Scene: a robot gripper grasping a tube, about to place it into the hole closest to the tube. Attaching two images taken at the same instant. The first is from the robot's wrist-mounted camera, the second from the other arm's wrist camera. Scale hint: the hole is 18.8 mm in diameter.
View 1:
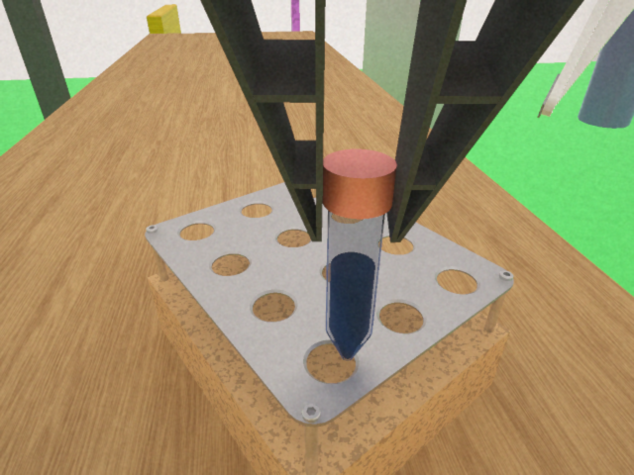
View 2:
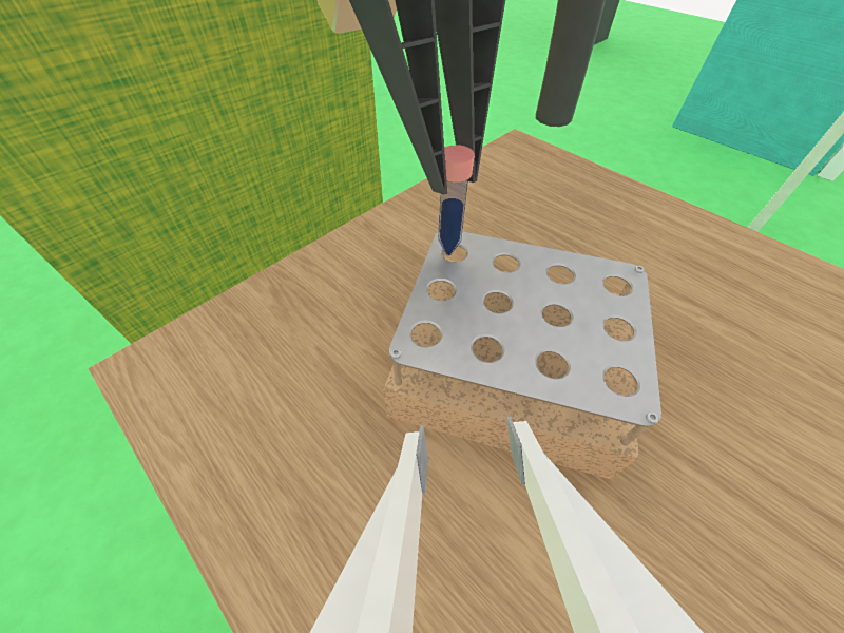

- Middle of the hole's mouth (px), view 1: (331, 360)
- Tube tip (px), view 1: (347, 356)
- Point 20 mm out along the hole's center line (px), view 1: (332, 322)
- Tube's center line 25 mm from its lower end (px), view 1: (350, 307)
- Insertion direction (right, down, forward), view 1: [0.00, 0.84, 0.55]
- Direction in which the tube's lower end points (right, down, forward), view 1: [0.00, 0.84, 0.55]
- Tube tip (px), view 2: (448, 254)
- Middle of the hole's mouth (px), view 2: (454, 252)
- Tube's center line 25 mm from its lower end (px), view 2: (450, 227)
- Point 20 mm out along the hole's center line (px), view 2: (456, 231)
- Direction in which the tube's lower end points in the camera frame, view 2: [-0.01, 0.62, 0.78]
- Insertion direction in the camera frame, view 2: [-0.01, 0.62, 0.78]
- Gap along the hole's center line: 1.6 mm
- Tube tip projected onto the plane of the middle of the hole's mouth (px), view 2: (448, 255)
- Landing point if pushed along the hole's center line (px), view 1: (346, 359)
